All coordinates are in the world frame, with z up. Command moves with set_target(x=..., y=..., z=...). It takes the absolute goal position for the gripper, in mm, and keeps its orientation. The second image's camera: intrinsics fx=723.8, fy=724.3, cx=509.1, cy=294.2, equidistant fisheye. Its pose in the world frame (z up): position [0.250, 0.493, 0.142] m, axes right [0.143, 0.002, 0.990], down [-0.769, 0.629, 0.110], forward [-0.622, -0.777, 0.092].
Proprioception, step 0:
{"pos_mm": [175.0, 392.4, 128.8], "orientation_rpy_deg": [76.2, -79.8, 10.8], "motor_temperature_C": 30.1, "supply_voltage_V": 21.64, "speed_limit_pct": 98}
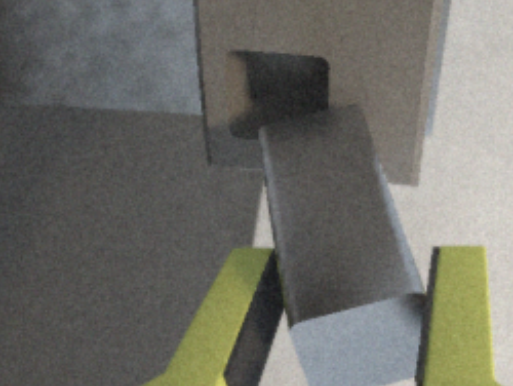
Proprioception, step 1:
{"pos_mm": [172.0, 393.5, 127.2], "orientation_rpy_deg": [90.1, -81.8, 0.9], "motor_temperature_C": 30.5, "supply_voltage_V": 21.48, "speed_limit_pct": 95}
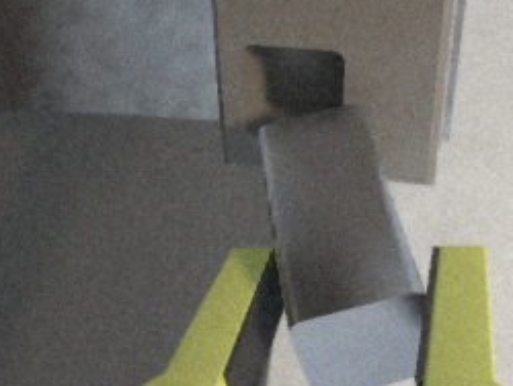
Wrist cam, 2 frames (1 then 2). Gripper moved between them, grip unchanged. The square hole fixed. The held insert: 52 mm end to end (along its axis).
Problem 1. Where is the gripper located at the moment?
[172.0, 393.5, 127.2]

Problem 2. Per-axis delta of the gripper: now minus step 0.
[-3.0, 1.1, -1.6]
